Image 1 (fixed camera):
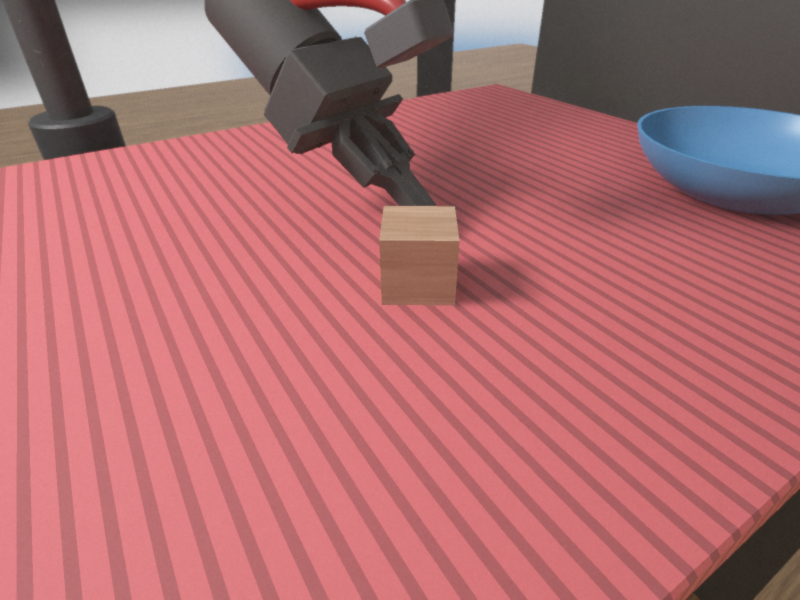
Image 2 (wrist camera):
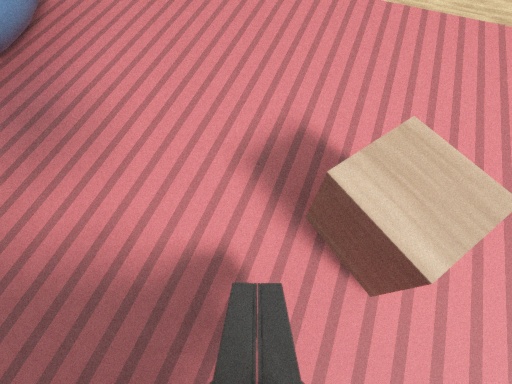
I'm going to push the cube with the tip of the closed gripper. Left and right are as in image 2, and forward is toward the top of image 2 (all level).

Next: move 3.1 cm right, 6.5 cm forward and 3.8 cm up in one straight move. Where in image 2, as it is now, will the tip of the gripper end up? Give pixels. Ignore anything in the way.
[346, 83]

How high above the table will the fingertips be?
5.8 cm

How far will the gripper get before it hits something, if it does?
About 4.3 cm
